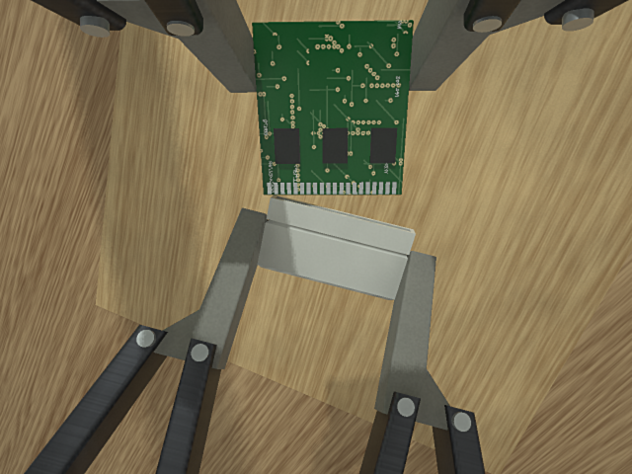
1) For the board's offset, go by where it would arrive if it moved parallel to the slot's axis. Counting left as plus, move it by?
-4.7 mm
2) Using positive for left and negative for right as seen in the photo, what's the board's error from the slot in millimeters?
+4.7 mm
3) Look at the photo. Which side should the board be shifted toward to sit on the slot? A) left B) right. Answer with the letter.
B
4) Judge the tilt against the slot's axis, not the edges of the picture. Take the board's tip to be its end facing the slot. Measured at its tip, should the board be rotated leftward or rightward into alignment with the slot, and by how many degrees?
Leftward, 13°
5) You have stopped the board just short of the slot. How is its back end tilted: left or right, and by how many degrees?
Left, 13°
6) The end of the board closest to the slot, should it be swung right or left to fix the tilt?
It should be swung left.
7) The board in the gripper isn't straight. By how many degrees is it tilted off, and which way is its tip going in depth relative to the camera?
6°, tip away from the camera
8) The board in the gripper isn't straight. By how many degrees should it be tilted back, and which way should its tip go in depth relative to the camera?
6°, tip toward the camera
